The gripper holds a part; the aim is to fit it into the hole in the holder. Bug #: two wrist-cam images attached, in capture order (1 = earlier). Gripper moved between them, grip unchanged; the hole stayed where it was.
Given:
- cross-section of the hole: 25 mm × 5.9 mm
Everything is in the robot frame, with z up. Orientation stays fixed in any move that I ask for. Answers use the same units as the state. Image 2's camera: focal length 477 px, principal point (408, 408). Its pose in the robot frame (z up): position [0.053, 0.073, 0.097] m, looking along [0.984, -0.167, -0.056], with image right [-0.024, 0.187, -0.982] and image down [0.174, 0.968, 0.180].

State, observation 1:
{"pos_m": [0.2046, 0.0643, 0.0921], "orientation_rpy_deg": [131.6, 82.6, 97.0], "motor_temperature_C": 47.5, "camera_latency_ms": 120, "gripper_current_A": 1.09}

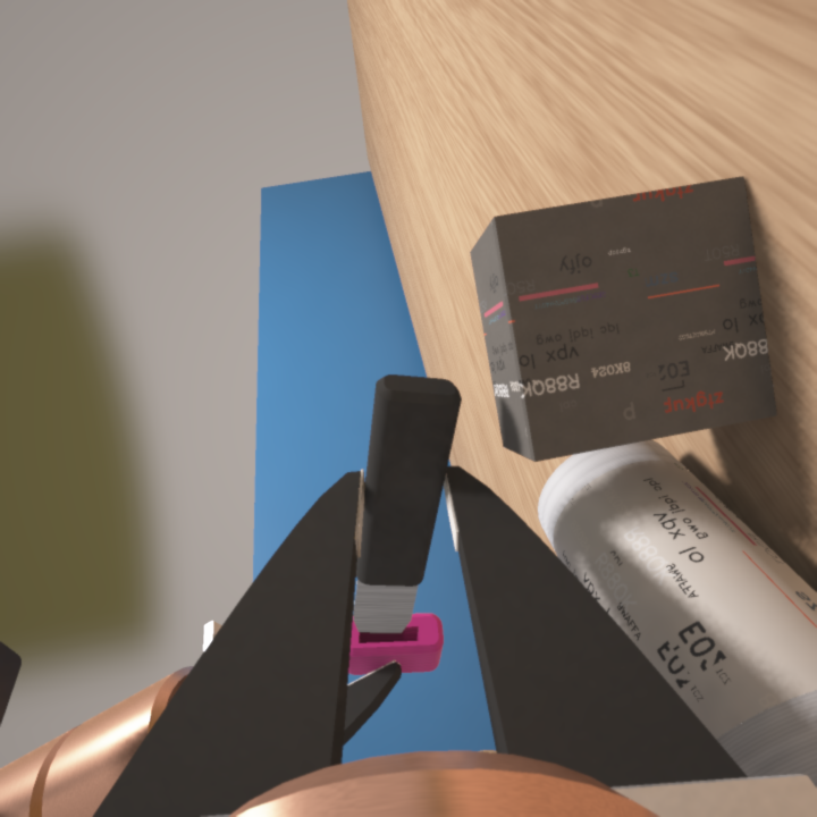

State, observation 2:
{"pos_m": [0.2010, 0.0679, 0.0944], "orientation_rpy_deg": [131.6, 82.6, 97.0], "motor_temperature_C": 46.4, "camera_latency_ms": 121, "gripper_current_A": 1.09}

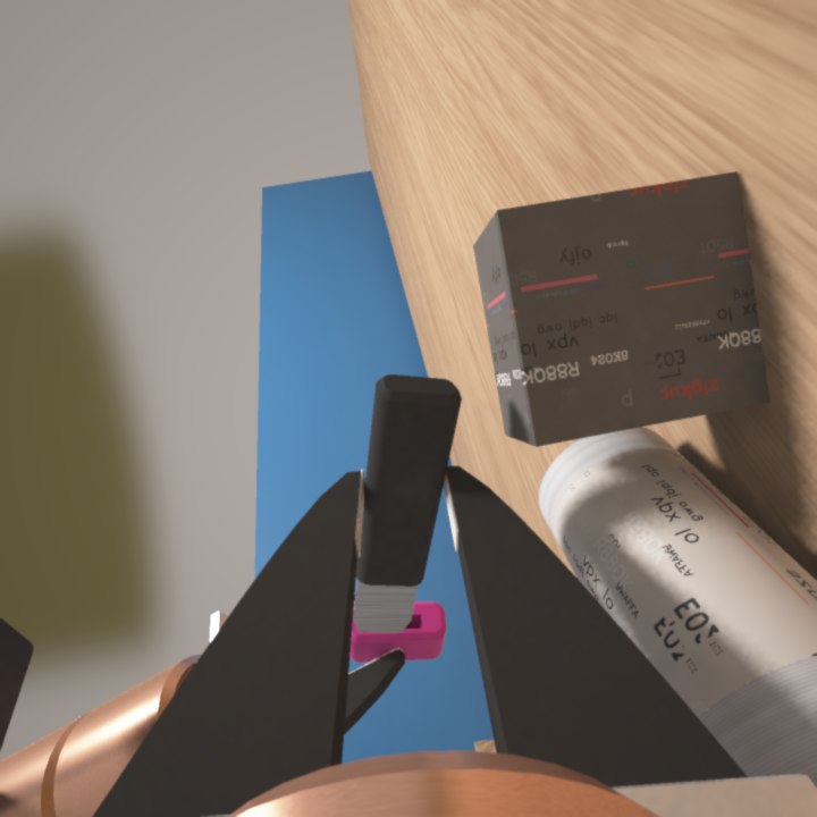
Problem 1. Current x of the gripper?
0.2010
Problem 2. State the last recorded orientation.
[131.6, 82.6, 97.0]
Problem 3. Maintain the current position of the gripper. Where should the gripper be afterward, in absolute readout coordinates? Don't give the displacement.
[0.2010, 0.0679, 0.0944]
